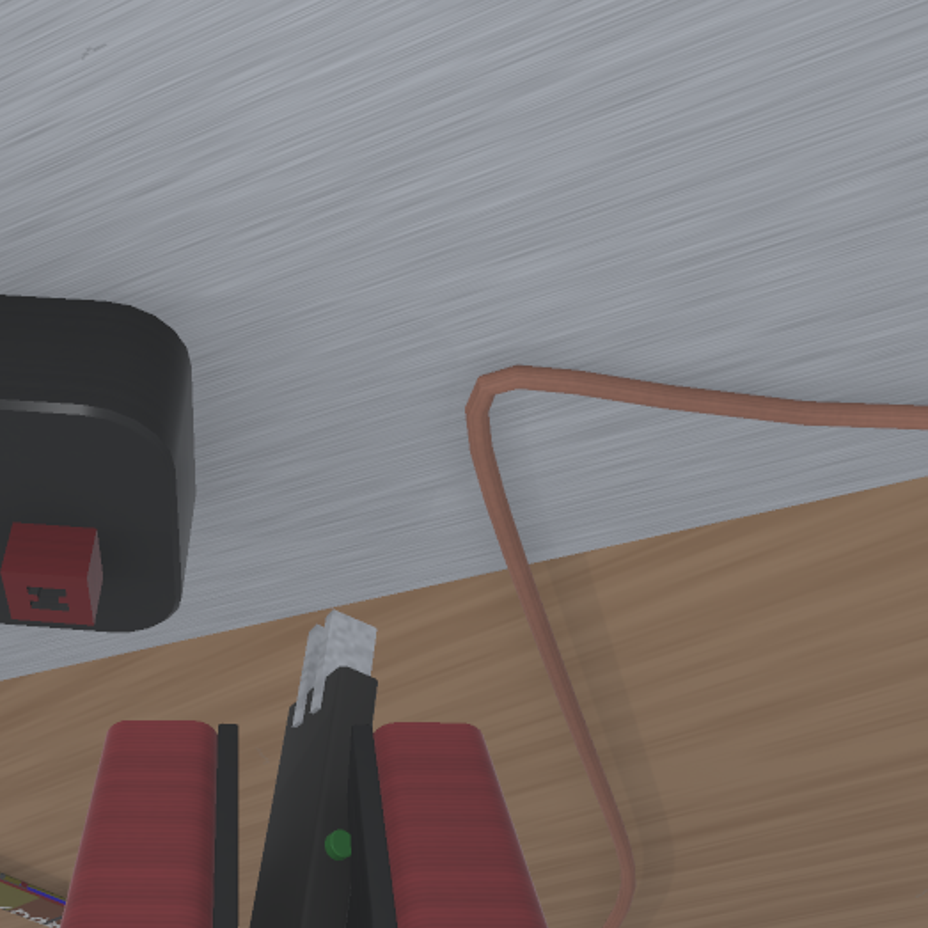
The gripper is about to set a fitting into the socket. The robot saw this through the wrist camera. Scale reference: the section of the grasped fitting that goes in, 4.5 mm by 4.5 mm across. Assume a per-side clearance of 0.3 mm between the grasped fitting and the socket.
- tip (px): (343, 628)
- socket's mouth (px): (48, 599)
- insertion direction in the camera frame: [0.09, -0.73, 0.67]
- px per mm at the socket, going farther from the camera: 4.1
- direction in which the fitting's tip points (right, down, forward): [0.20, -0.73, 0.66]
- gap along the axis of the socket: 27 mm
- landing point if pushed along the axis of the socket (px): (350, 407)

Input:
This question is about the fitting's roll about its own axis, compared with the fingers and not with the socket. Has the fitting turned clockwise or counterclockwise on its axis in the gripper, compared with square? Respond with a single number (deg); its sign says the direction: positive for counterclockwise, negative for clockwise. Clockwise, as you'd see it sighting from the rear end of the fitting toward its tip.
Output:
-25

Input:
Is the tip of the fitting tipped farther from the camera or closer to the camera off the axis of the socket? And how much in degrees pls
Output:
1 deg closer

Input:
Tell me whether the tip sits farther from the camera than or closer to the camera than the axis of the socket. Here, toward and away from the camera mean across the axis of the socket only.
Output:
closer

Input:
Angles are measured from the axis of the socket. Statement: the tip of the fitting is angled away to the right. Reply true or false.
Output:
true

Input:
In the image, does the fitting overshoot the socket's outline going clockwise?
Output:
Yes.

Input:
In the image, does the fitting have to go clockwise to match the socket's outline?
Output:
No.
